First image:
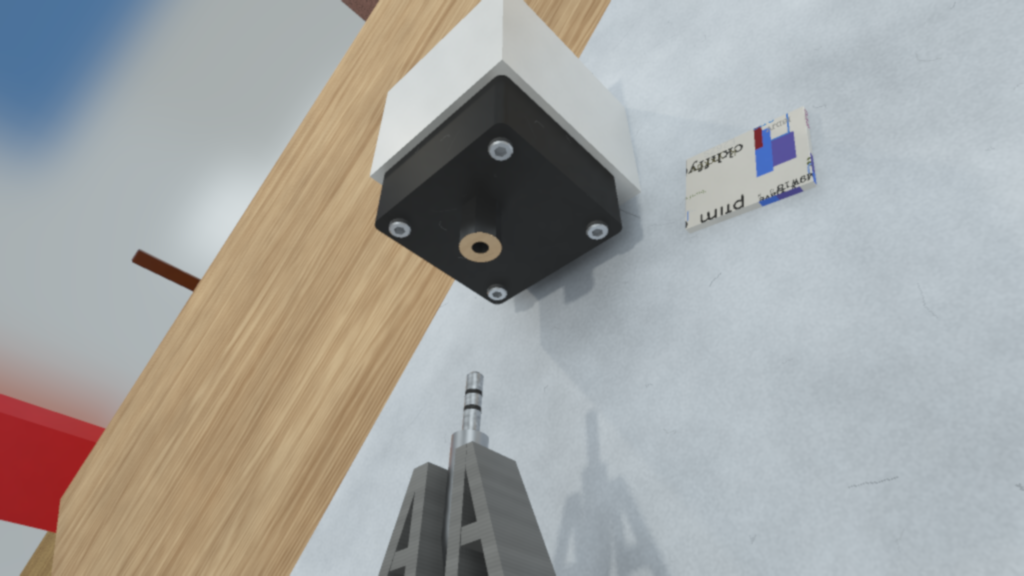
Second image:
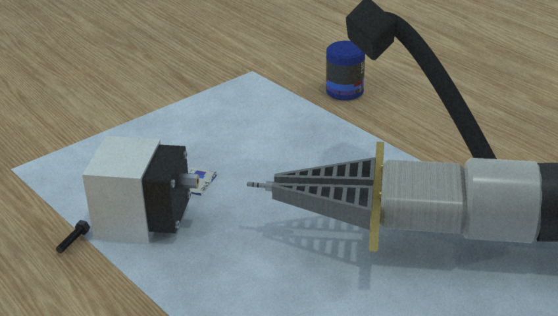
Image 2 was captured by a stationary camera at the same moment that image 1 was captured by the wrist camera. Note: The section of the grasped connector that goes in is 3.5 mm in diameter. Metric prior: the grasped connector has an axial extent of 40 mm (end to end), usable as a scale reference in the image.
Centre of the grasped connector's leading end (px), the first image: (475, 374)
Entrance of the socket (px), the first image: (480, 247)
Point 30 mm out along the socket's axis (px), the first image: (476, 350)
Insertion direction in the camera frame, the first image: [0.00, -0.76, 0.65]
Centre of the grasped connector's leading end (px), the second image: (247, 184)
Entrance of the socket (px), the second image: (197, 181)
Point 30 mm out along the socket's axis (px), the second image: (238, 184)
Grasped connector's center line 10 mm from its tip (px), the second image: (260, 185)
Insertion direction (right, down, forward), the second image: [-0.99, -0.06, 0.14]
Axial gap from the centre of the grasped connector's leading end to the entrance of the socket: 36 mm
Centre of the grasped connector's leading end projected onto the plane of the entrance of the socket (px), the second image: (197, 180)
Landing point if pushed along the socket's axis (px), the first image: (480, 245)
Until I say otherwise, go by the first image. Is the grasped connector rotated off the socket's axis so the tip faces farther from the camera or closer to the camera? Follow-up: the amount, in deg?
2° closer
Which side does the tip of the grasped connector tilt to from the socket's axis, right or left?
Right
